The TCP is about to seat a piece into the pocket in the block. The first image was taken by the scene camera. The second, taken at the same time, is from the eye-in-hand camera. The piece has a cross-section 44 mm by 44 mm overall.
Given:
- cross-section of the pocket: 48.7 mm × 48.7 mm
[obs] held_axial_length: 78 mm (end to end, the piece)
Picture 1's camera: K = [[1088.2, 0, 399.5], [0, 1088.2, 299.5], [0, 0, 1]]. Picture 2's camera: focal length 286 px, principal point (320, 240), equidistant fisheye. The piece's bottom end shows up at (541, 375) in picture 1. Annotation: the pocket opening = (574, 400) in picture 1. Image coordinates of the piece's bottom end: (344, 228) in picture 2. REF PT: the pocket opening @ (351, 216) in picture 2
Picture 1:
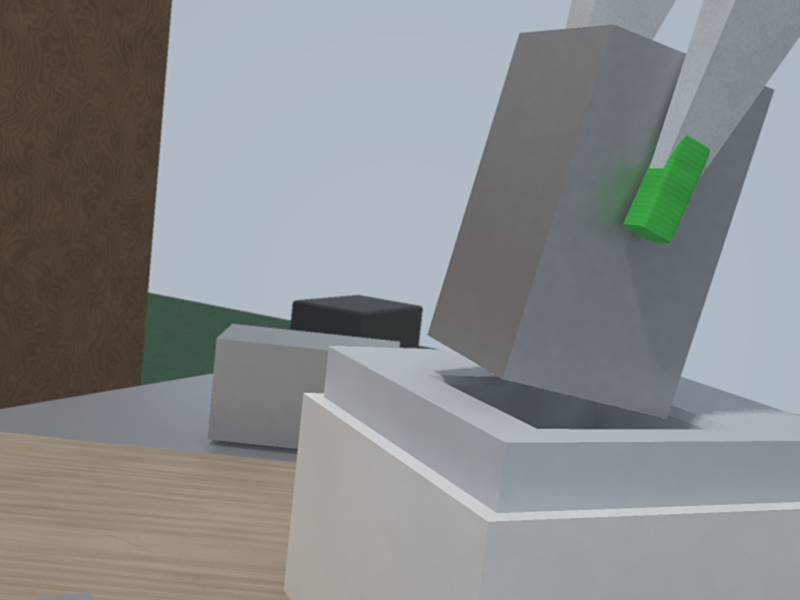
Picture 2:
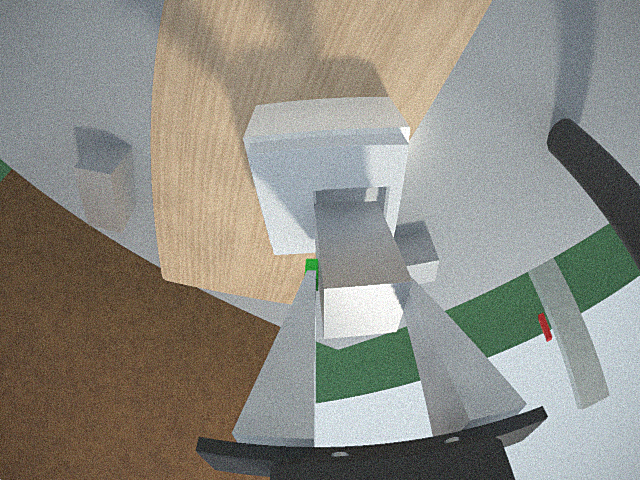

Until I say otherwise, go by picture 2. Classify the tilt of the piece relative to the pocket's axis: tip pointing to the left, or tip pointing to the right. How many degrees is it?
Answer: 4 degrees left
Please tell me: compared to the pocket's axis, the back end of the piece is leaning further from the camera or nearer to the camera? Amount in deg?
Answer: 10 degrees nearer
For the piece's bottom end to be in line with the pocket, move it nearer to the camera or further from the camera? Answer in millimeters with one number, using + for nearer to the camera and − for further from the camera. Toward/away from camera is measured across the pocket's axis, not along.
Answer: 6.1
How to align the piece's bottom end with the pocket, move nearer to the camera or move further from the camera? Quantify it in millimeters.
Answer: 6.1 mm nearer
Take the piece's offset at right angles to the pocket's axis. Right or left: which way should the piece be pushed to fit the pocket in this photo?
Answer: It should be pushed to the right.
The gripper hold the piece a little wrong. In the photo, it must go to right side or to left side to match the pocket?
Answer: Right side
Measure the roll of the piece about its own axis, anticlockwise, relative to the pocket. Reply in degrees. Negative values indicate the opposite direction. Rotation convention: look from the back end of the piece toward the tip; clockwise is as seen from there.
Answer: -3
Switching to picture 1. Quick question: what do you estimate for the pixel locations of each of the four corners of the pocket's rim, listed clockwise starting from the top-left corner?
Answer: (438, 377), (600, 380), (722, 427), (540, 426)
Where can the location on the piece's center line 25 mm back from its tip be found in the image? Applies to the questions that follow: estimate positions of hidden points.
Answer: (572, 276)
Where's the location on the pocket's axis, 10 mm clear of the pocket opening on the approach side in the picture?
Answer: (579, 359)
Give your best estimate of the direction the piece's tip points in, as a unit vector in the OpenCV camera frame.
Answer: [-0.29, 0.95, 0.08]
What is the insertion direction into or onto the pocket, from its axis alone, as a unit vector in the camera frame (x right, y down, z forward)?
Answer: [-0.11, 0.99, 0.12]
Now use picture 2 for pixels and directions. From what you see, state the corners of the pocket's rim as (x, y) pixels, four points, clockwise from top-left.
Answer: (315, 192), (387, 188), (380, 236), (320, 240)
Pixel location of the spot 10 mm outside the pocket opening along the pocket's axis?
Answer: (352, 226)
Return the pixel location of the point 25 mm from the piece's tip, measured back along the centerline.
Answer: (350, 249)
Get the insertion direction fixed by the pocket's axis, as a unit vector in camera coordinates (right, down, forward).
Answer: [-0.04, -0.75, 0.66]
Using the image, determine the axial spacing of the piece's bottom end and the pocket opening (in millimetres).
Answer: 5.0
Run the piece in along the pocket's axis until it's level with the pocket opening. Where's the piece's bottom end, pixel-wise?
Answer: (344, 223)
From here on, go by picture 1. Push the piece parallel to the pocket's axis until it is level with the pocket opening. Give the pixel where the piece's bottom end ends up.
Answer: (539, 395)
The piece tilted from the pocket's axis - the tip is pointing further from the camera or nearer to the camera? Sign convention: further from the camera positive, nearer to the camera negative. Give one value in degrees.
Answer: -3
